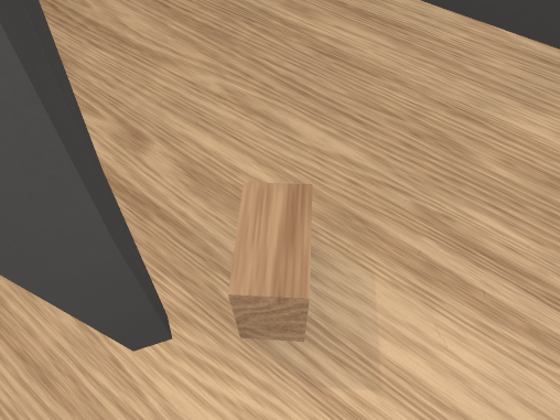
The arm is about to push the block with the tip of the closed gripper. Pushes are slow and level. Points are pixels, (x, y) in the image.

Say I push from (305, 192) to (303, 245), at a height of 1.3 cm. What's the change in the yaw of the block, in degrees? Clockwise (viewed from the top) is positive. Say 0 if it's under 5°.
10
